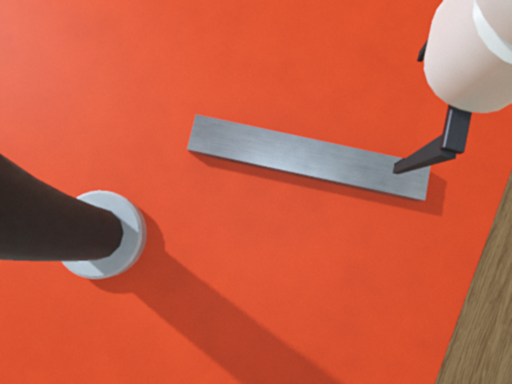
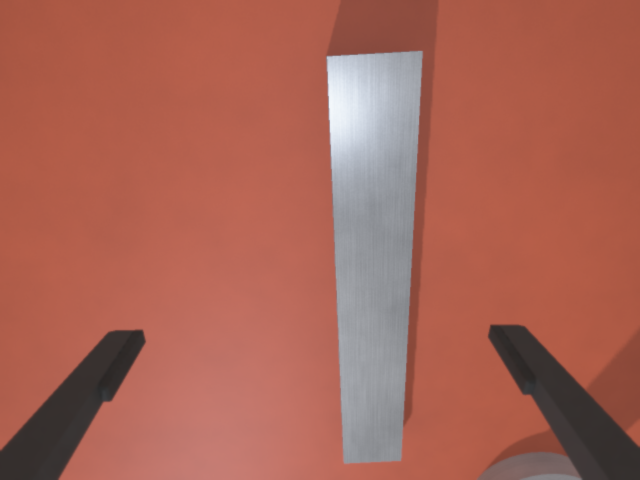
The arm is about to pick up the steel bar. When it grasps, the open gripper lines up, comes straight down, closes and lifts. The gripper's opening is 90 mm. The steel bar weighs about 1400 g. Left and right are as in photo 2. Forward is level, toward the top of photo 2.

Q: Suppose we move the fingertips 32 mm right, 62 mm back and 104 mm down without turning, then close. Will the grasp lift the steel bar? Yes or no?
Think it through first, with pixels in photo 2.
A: Open fingertips: (293, 303) and (451, 301)
Their height above the table: 11 mm
Way in: clear.
The fingers overlap it by 7 mm from their tips.
Width at the pads: 39 mm
Once gripped, the pads press on it head-on.
Weight: about 1400 g
Center of mass: (371, 300), 1 mm horizontally from the middle of where it's gripped
The pads can hold that.
Answer: Yes

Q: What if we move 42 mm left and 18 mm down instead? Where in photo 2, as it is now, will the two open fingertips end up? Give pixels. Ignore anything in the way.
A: (29, 297) and (328, 293)

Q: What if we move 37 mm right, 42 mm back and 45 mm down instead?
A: (297, 346) and (515, 343)

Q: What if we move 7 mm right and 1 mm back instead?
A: (171, 338) and (512, 333)

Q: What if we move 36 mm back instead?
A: (168, 431) and (466, 426)
